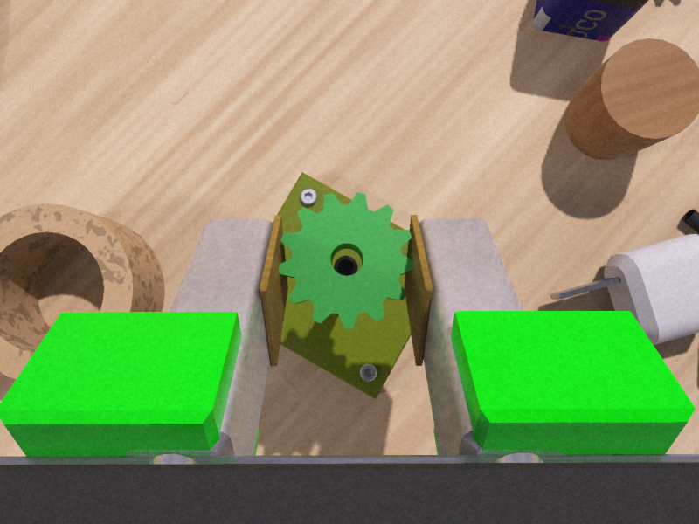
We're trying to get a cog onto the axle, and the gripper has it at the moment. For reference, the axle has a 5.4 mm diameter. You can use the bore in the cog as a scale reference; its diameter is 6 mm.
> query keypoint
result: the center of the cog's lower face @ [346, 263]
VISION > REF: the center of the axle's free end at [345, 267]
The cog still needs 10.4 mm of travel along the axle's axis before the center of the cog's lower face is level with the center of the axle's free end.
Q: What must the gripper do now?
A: It's lined up and straight, so guide it straight on.

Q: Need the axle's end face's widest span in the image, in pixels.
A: 17

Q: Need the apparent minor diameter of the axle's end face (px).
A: 16

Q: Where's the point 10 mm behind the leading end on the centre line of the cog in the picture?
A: [346, 259]

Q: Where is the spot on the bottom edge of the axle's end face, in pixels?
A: [345, 275]

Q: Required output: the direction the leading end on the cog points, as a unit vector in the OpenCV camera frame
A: [0.00, 0.08, 1.00]

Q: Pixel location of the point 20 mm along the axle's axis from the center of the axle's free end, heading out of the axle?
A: [345, 260]

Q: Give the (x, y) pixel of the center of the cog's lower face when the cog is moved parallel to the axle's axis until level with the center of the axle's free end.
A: [346, 266]
